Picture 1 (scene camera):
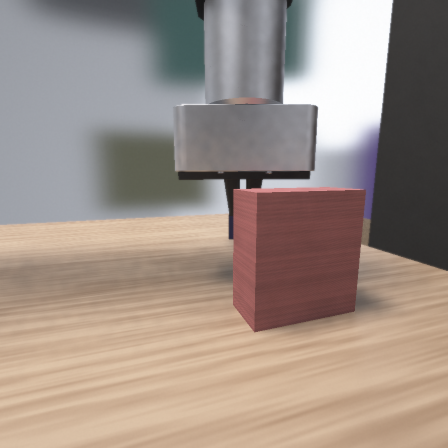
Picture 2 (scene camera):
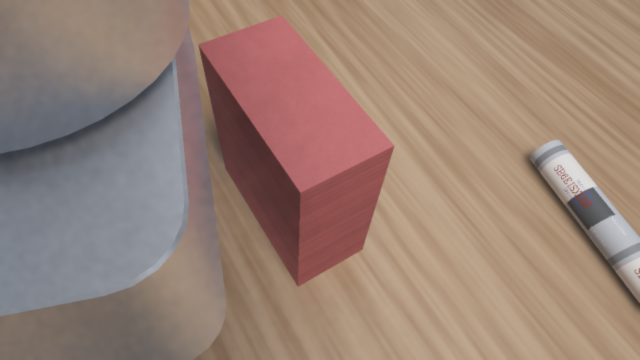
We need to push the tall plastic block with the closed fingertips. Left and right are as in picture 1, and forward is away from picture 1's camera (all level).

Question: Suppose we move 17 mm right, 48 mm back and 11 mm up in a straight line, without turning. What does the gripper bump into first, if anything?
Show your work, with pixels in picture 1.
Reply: Path of the gripper's tip: (242, 238) to (274, 238)
Height above the table: 34 mm to 45 mm
After 35 mm, a finger hits the tall plastic block at (278, 239).
Answer: The tall plastic block
